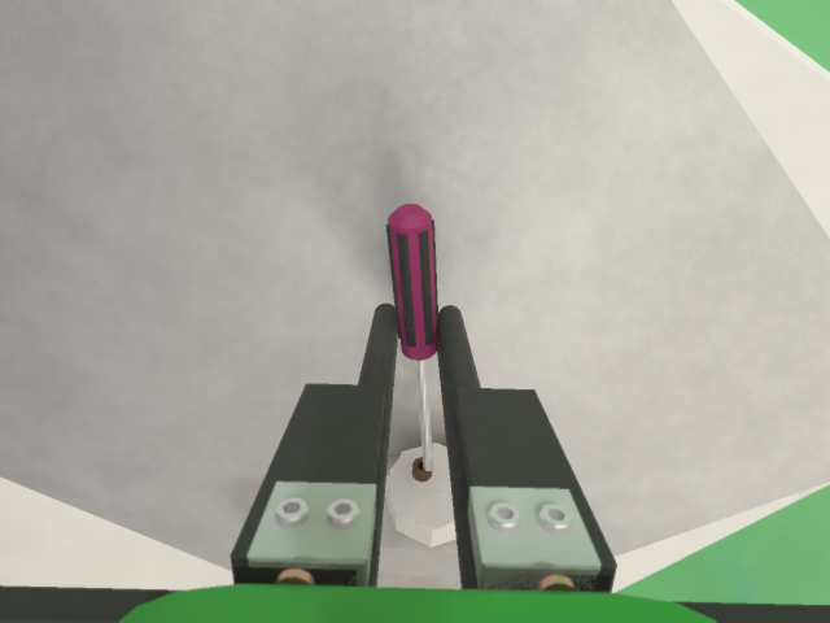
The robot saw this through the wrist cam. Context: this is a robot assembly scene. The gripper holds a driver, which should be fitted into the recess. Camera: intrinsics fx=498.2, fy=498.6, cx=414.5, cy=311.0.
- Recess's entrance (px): [422, 465]
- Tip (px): [428, 467]
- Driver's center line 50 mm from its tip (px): [423, 395]
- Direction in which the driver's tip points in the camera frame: [0.06, 0.79, 0.61]
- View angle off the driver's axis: 35.0°
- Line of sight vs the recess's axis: 34.2°
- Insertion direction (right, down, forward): [-0.03, 0.78, 0.63]
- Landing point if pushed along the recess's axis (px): [427, 477]
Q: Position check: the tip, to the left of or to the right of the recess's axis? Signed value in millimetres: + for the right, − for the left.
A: 3.0
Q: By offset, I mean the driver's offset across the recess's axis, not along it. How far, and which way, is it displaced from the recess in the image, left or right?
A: 3.0 mm right
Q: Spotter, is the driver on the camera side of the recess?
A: Yes
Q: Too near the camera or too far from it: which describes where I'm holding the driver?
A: Too near the camera.
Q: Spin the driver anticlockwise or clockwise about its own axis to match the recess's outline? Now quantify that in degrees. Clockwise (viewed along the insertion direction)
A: Can't tell exactly from this view: probably between 8.0° clockwise and 29.0° anticlockwise. I'd look again from closer, or from another side.
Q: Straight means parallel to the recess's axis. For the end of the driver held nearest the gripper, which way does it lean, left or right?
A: left
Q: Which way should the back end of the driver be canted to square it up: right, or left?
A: It should be canted right.
